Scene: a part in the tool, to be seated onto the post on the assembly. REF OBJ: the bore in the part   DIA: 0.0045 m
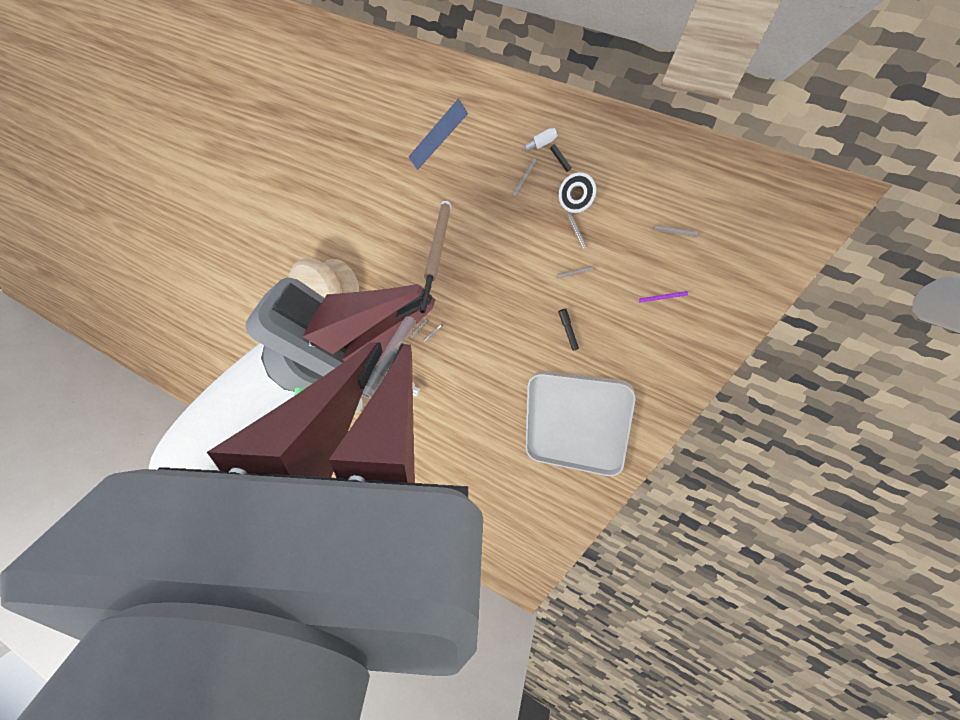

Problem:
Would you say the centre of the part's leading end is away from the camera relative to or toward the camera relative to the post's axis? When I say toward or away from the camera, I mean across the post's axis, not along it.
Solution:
away
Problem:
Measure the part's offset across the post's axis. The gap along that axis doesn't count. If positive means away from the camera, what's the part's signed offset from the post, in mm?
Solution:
+6 mm
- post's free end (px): (422, 311)
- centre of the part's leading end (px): (410, 320)
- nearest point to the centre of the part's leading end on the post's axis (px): (421, 315)
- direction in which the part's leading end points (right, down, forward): [0.34, -0.80, 0.50]
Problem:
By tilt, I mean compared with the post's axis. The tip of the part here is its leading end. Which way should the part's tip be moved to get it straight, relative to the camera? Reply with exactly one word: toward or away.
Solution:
away
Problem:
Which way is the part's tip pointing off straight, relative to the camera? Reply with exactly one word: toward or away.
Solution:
toward
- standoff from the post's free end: 3 mm
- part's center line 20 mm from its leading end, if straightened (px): (404, 348)
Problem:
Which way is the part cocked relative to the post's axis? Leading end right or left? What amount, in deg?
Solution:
15 degrees right
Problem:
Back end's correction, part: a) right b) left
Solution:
a
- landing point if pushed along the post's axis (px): (411, 316)
